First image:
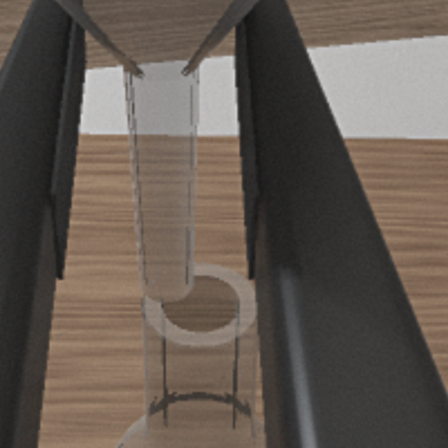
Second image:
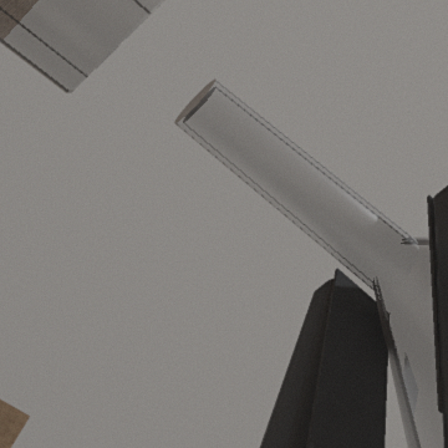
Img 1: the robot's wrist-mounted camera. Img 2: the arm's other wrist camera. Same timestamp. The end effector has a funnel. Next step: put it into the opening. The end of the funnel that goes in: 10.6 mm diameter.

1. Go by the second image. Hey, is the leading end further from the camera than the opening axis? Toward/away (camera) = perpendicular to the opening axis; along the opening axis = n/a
no
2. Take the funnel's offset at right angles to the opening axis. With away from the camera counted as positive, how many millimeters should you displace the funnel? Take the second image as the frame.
10.0 mm
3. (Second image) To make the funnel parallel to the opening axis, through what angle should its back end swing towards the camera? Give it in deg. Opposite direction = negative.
-1
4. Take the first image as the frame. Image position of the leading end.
[166, 282]
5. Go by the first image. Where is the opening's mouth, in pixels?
[200, 302]
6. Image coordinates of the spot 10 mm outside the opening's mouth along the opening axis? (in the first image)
[200, 260]
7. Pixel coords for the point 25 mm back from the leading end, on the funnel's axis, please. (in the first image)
[163, 161]
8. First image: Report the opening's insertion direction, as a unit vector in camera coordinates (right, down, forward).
[0.01, 0.84, 0.54]
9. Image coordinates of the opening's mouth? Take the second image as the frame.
[120, 44]
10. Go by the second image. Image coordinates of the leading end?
[195, 100]
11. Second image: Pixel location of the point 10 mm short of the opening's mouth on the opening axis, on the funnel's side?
[171, 86]
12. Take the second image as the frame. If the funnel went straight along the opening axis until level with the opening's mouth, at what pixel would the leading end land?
[123, 41]
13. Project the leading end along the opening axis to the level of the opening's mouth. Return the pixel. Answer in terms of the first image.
[167, 340]
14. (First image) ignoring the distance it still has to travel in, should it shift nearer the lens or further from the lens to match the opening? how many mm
further from the lens, 8.3 mm
